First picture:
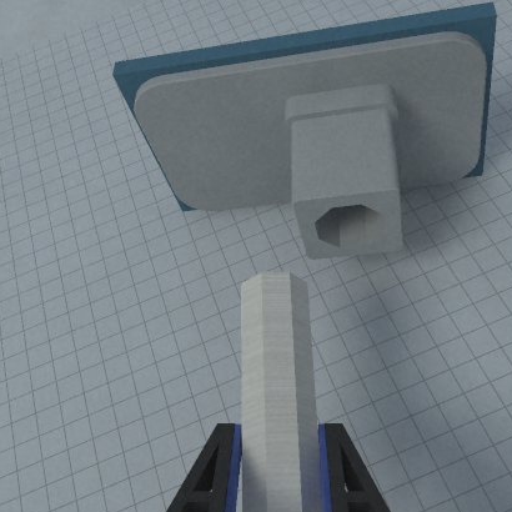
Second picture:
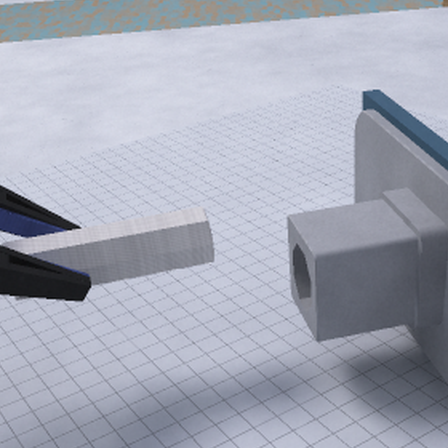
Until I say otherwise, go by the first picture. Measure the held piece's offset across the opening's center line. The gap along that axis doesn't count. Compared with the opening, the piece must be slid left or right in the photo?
Right
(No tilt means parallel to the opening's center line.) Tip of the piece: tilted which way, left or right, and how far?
2.4° to the left
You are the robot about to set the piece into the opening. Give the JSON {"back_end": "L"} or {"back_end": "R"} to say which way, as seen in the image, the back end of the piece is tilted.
{"back_end": "R"}
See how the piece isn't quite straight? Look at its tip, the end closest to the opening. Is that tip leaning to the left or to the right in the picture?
Left
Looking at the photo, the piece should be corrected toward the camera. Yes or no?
No
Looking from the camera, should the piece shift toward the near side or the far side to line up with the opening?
Far side
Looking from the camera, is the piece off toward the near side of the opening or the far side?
Near side
